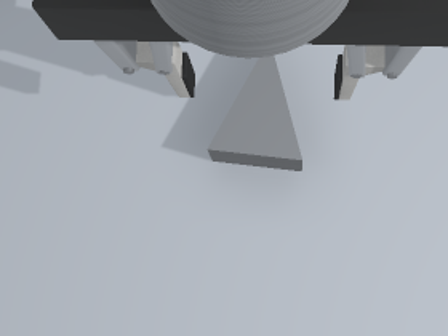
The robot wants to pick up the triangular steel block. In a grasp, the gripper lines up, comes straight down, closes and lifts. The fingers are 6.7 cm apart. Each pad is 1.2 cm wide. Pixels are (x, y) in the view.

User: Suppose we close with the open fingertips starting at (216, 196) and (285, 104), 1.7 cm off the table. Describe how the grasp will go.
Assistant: A finger hits the triangular steel block on the way in.
